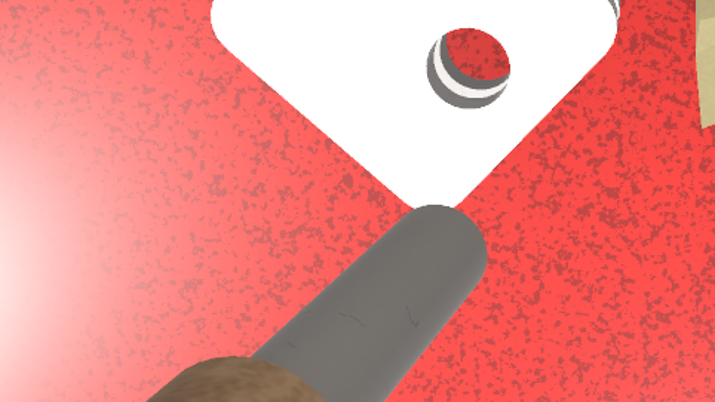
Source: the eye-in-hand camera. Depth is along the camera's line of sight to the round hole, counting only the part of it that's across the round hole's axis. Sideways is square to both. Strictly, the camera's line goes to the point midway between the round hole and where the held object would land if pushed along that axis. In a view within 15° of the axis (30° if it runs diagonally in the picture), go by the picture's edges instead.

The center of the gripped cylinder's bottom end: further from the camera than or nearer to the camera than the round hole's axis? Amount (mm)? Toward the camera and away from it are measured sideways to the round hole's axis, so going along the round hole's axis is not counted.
Further, 13.9 mm
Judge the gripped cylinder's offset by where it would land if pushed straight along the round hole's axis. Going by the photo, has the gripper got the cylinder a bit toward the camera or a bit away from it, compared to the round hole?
A bit away from the camera, 13.9 mm.
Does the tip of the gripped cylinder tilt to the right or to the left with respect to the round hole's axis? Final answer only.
Right
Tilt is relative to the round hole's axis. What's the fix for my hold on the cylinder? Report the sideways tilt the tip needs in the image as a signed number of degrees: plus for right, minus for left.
-9°
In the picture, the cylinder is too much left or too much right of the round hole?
Too much right
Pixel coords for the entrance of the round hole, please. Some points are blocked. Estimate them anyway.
(468, 68)
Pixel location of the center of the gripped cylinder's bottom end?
(440, 250)
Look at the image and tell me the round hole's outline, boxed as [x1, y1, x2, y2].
[426, 28, 510, 109]
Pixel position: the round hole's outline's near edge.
(487, 32)
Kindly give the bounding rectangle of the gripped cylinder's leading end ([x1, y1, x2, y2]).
[398, 207, 483, 291]
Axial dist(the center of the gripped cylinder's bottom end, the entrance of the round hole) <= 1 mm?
No
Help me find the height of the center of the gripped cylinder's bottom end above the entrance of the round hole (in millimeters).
42.8 mm
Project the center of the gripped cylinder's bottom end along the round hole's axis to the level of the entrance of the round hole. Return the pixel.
(481, 160)
